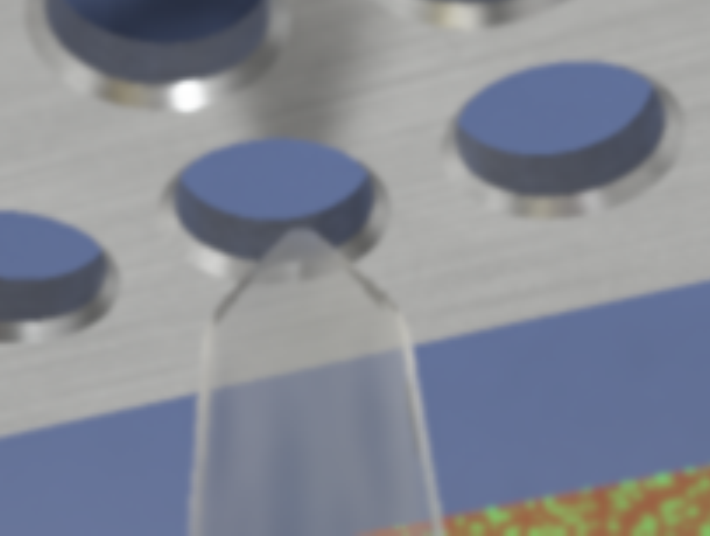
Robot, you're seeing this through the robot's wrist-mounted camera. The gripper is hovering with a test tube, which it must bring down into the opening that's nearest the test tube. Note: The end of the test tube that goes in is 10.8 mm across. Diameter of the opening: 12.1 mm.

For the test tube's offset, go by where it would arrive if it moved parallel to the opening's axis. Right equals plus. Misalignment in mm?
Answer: 2 mm

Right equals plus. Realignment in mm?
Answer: -2 mm

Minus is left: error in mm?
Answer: 2 mm

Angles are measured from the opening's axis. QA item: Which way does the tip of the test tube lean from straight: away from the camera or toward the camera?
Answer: The tip leans 24° away from the camera.

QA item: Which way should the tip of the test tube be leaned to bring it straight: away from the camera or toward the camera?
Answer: The tip should be leaned 24° toward the camera.

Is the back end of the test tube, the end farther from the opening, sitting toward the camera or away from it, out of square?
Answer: Toward the camera

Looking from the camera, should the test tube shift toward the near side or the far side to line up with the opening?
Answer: Near side
